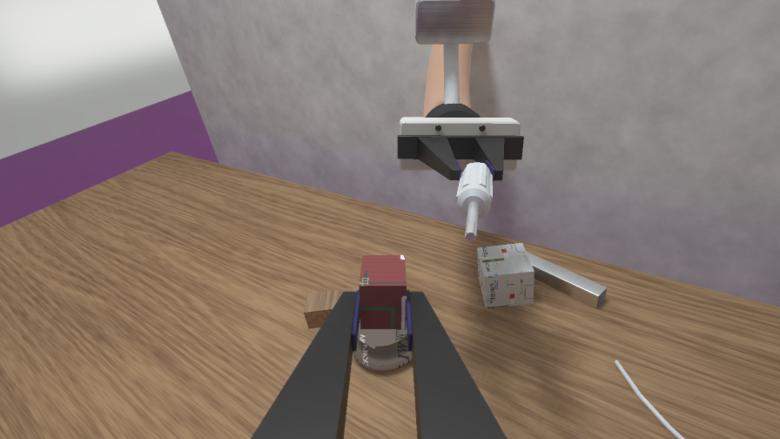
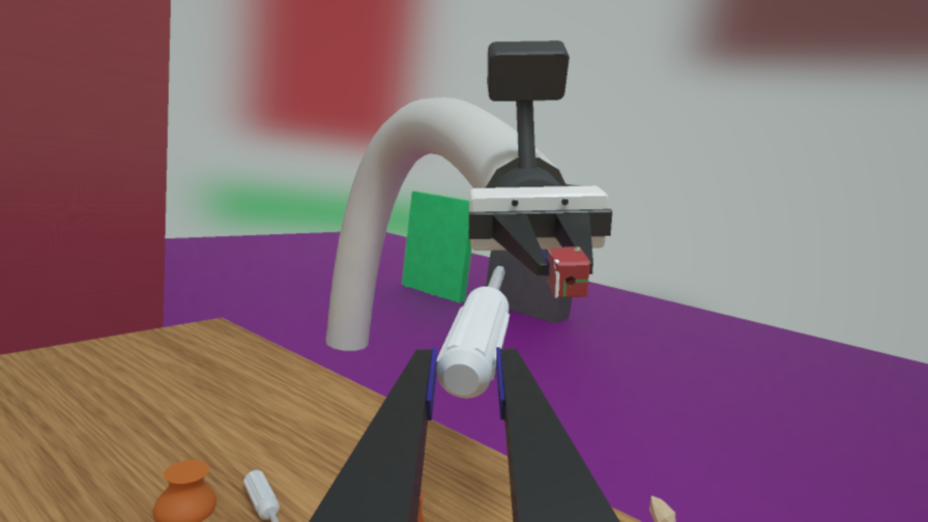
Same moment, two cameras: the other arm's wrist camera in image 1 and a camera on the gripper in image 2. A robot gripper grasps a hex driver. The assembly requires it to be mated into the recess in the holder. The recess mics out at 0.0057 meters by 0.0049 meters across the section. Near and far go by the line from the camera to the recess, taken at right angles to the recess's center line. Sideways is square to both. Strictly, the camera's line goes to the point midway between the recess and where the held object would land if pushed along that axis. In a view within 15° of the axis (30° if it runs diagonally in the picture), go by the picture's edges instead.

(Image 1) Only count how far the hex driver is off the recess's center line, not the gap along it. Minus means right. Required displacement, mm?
38 mm
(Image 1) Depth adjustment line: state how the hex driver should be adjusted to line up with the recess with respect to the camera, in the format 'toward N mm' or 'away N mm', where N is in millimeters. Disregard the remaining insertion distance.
away 4 mm
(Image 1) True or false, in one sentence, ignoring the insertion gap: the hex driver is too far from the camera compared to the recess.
False, it is not too far from the camera.
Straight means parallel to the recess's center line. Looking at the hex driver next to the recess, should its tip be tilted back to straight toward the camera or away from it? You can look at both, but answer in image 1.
Its tip should be tilted back away from the camera.
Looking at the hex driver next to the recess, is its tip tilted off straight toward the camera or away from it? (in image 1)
Its tip is tilted off toward the camera.
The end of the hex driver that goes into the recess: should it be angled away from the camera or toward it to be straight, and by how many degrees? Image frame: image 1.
Away from the camera, 2°
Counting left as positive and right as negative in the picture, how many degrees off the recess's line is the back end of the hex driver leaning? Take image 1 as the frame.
-12°
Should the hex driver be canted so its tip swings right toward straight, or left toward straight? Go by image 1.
Right
